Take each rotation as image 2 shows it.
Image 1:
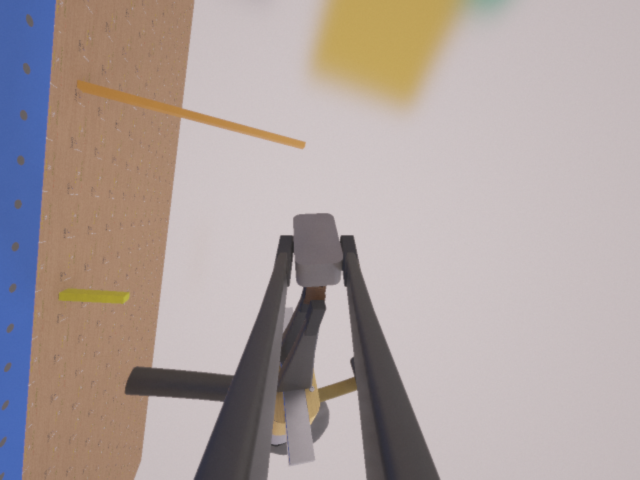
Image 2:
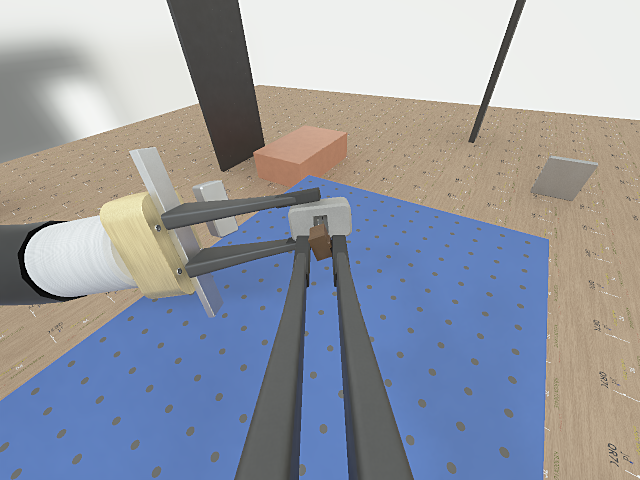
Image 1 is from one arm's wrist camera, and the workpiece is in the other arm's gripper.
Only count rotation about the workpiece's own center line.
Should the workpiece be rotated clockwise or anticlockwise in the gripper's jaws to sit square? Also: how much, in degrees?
Clockwise, 20°
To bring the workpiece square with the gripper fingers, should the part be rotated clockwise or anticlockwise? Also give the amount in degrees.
Clockwise, 20°
